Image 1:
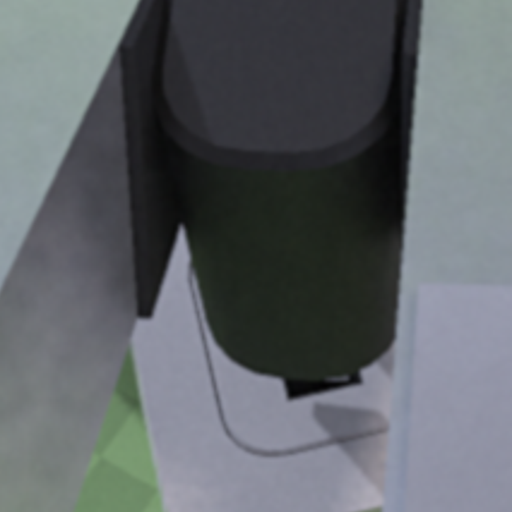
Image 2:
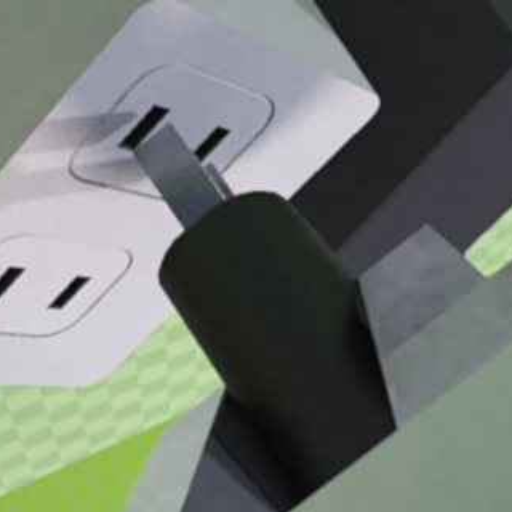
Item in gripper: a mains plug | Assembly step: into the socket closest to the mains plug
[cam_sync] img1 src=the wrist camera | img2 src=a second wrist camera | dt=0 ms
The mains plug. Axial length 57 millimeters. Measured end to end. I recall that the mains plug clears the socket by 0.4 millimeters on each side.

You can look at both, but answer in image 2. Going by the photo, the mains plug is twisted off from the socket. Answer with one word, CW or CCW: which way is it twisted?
CW
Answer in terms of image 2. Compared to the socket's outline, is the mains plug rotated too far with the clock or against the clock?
with
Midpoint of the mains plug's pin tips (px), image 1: (322, 317)
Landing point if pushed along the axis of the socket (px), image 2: (166, 144)
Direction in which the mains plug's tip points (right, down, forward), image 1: [-0.02, 0.55, 0.84]
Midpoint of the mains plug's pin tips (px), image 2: (174, 158)
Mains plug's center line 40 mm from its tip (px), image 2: (335, 391)
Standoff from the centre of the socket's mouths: 2.5 mm
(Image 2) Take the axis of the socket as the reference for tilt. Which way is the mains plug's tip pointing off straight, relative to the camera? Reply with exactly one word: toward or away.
away
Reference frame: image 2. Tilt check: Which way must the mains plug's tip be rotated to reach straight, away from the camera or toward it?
The tip must be rotated 2° toward the camera.
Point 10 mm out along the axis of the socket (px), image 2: (210, 195)
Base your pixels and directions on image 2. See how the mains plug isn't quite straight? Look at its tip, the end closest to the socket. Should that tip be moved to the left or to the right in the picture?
Right
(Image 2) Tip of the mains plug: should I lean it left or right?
Right.
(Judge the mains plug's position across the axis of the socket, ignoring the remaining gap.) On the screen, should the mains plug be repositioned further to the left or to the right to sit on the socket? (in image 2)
It should be repositioned further to the right.
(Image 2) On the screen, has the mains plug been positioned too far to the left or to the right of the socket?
It has been positioned too far to the left.
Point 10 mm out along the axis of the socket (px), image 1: (308, 279)
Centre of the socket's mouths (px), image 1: (307, 324)
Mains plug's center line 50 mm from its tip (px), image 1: (291, 40)
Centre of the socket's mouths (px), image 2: (176, 138)
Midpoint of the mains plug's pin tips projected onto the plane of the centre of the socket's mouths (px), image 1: (321, 328)
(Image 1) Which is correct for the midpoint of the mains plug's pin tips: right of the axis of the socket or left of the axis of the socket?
Right
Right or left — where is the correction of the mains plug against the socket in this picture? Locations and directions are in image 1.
Left
